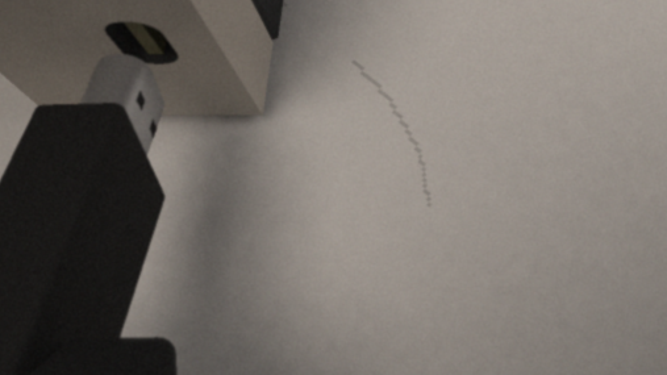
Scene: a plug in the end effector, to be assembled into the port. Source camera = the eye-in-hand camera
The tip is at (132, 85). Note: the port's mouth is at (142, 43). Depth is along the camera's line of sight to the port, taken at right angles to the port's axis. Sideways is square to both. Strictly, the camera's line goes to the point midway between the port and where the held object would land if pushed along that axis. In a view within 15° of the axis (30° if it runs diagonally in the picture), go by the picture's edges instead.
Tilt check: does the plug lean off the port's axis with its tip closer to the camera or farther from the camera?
Farther

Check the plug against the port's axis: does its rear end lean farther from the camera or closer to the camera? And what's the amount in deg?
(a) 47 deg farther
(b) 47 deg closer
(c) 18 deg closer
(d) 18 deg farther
c

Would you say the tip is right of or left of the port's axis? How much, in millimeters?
Left, 0.2 mm

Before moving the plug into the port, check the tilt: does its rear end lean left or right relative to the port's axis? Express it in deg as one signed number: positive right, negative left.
-7

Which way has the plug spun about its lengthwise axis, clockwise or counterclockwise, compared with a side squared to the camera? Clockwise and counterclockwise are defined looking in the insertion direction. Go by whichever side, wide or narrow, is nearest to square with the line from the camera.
Counterclockwise
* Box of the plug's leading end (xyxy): [98, 52, 164, 115]
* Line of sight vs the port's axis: 65 deg
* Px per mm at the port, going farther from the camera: 3.6
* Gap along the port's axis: 4.9 mm
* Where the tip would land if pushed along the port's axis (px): (140, 47)
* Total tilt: 19 deg
